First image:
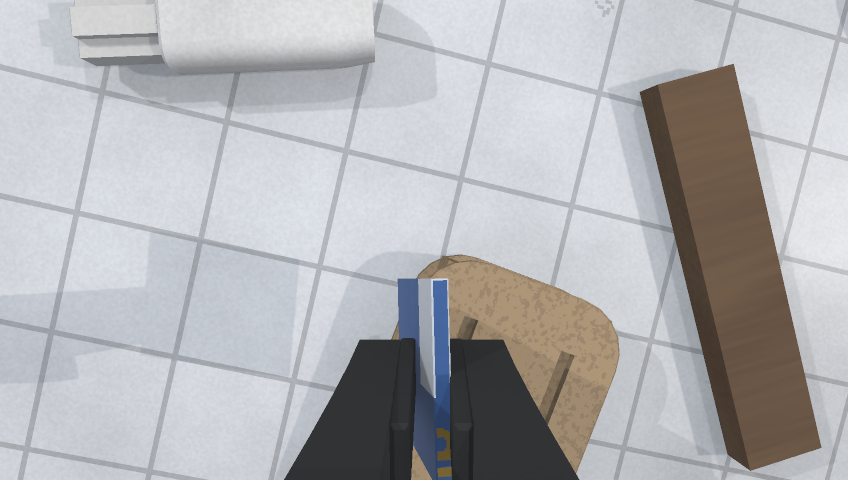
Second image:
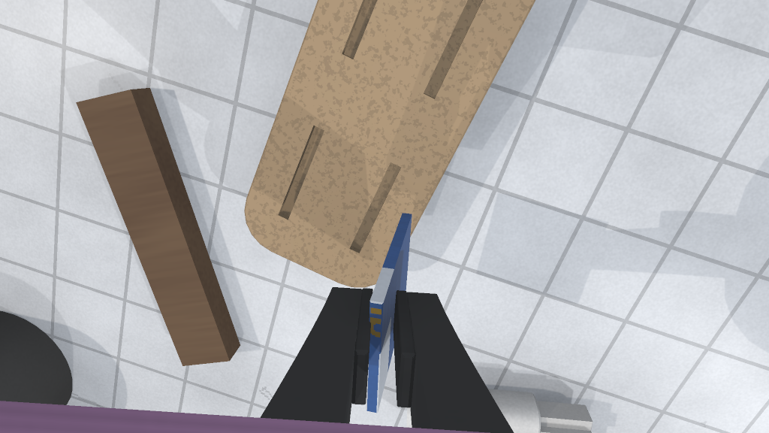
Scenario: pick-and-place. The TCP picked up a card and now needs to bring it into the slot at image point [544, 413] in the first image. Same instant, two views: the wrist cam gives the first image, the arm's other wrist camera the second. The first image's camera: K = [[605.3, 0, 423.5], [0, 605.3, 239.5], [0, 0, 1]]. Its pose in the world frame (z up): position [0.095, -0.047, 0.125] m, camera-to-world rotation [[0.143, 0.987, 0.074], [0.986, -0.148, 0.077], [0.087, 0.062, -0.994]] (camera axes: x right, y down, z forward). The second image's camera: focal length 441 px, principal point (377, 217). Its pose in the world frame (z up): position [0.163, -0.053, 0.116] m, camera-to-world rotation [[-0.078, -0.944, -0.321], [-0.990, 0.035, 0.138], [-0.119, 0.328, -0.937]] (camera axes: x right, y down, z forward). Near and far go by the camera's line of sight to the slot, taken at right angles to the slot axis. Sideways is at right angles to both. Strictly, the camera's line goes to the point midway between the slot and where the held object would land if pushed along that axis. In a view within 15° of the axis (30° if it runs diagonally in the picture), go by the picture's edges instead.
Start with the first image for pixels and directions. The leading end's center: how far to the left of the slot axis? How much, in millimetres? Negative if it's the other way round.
15.6

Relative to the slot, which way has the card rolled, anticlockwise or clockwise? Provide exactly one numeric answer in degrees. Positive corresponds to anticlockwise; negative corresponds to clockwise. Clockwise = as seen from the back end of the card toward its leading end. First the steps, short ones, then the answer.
Across its leading end, its midline runs from (403, 278) to (406, 422)
Matched to the slot, that would run from (429, 282) to (380, 418)
So it's rolled about 21° anticlockwise
Final answer: 21

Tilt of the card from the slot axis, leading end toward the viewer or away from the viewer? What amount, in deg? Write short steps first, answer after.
If it were straight, the card would be seen about 14° from end-on
It's seen about 10° from end-on
Its back end leans 14 - 10 = 4° toward the viewer, so its leading end points away from the viewer
Final answer: Away, 4°

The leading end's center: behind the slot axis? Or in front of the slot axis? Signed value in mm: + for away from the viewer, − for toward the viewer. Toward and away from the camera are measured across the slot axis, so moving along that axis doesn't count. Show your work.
The first image: leading end at (405, 349), slot at (544, 413)
The second image: leading end at (403, 260), slot at (300, 174)
Let g be the gap along the axis, d the offset away from the first image's camera, and s the offset to the right in the first image
s ≈ -15.6 mm
In the first image it looks -22.1 mm out along the axis: 0.42 g + 0.9 d + 0.14 s = -22.1
In the second image it looks -5.2 mm out along the axis: 0.37 g - 0.2 d + 0.91 s = -5.2
Solving: g = 9.9 mm, d = -26.7 mm
Final answer: -26.7

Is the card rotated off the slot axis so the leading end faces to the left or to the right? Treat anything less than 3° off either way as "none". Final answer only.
Left
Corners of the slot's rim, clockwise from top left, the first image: (561, 350), (574, 355), (528, 475), (514, 471)
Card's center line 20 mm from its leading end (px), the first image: (425, 366)
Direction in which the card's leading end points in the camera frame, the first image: [-0.17, 0.06, 0.98]
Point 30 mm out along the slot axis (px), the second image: (252, 214)
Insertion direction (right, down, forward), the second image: [0.12, -0.33, 0.94]
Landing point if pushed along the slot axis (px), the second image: (406, 244)
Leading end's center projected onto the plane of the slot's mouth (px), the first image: (402, 337)
